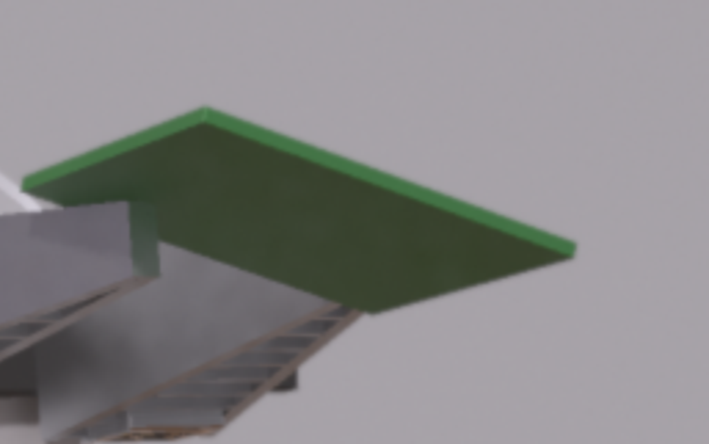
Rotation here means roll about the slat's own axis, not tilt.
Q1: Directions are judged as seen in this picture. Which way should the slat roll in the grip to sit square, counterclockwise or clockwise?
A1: counterclockwise
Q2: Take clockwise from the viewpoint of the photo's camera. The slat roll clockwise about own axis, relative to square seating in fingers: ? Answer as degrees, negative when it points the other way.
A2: 18
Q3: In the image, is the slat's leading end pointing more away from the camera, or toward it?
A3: toward
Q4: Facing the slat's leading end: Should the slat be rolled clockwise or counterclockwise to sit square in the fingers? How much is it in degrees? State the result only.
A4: counterclockwise, 18 deg
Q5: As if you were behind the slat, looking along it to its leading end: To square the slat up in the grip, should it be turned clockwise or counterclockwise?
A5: clockwise
